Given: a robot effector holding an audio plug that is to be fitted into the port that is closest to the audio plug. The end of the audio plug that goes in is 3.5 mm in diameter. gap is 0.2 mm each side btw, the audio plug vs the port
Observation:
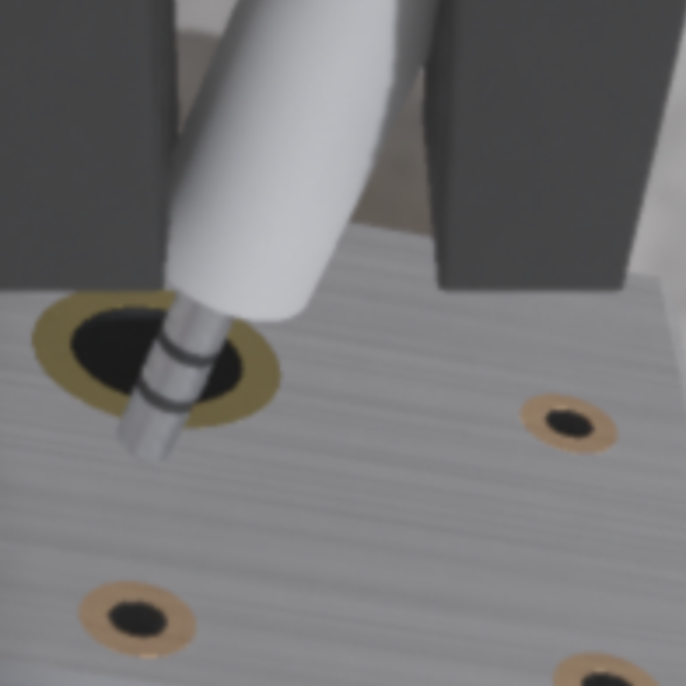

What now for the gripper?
Tilt the audio plug's rear end 12° to the left, pivoting on its tip. Move the audio plug 2 mm to the right and 1 mm toward the viewer. Then push it straight in.
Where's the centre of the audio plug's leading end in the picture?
[140, 447]
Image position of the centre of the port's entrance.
[137, 619]
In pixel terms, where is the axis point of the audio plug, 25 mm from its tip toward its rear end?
[301, 95]
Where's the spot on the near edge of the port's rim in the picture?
[134, 637]
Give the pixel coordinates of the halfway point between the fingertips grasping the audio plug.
[301, 197]
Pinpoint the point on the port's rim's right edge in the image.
[167, 624]
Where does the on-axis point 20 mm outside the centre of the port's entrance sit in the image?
[189, 348]
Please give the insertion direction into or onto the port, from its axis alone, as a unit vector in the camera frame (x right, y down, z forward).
[-0.19, 0.72, 0.67]
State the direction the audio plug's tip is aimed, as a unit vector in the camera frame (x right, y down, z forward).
[-0.38, 0.64, 0.66]
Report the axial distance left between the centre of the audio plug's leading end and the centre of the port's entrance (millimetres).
12 mm
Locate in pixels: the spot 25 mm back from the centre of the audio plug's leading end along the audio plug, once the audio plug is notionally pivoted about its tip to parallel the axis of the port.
[211, 59]
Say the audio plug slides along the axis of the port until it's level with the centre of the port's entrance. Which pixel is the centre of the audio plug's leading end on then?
[113, 600]
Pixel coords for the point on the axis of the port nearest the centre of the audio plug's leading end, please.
[166, 466]
